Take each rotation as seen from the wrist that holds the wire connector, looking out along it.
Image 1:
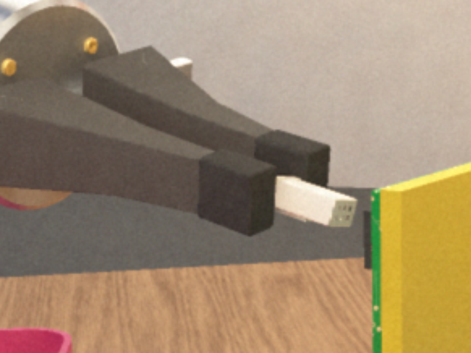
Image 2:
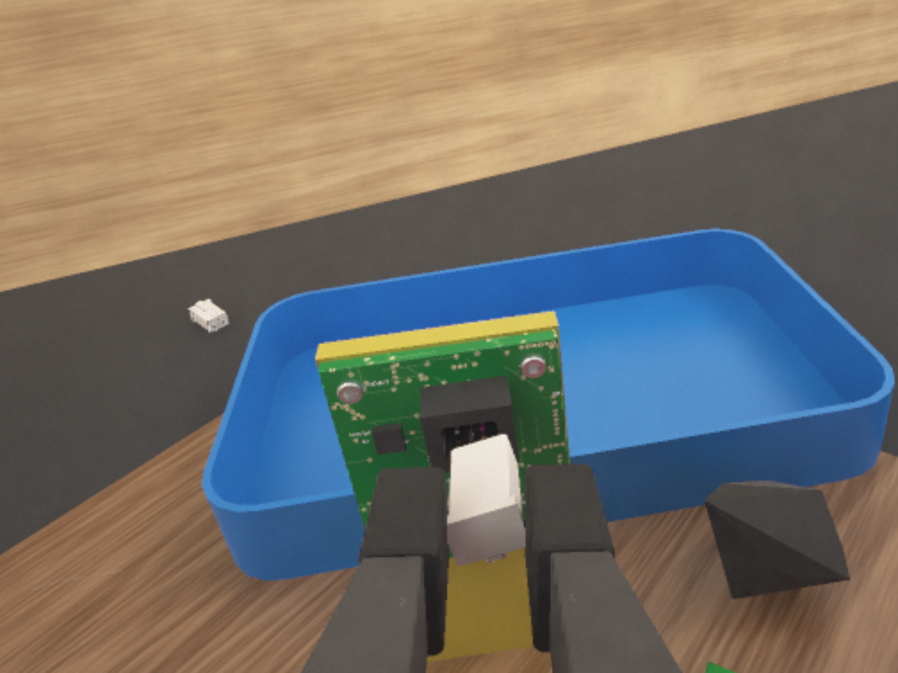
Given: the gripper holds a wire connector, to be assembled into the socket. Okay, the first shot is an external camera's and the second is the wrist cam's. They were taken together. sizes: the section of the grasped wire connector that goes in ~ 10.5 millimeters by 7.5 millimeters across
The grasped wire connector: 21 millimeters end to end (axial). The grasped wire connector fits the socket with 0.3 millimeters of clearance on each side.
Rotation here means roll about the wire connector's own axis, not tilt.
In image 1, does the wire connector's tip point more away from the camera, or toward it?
toward
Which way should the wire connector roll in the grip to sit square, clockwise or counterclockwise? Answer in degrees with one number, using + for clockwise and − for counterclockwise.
18
